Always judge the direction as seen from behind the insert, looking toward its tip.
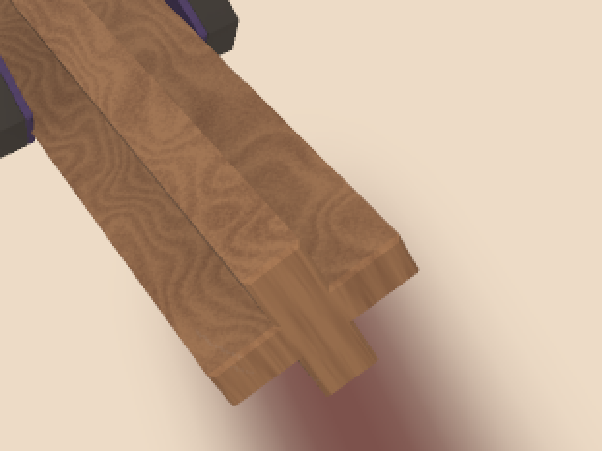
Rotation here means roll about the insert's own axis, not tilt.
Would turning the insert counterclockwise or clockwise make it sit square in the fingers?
counterclockwise
